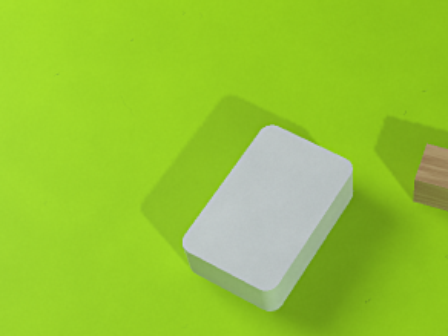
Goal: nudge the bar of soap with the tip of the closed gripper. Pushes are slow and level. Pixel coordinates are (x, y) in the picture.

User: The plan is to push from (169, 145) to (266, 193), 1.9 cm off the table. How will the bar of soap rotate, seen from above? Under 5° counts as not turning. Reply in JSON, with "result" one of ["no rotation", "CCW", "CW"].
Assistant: {"result": "CW"}

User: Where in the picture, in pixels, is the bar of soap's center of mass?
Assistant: (271, 216)

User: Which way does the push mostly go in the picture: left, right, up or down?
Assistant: right
